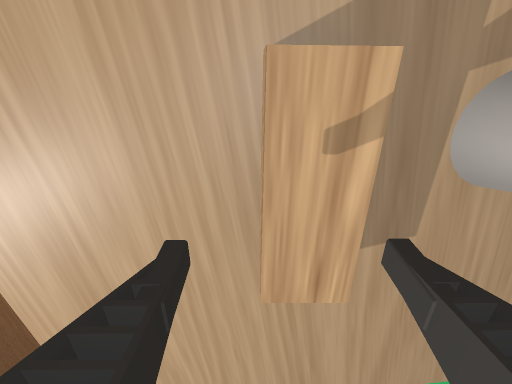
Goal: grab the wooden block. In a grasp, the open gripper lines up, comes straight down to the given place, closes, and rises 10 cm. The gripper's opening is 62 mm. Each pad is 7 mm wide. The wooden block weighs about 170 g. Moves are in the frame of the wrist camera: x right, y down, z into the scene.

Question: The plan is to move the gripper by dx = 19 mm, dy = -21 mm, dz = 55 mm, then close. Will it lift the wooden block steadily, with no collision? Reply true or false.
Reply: true

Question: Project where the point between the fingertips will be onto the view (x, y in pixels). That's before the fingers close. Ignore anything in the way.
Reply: [310, 188]

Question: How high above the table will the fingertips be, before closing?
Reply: 26 mm

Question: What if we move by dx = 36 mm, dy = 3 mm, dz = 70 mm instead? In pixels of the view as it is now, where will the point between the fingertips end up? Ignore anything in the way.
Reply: [334, 230]

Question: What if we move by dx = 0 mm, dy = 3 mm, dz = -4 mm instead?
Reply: [287, 262]

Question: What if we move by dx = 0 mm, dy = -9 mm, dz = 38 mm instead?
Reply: [277, 212]

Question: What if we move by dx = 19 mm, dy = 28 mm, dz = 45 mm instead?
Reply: [314, 288]

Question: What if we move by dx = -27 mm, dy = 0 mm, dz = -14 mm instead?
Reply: [193, 263]
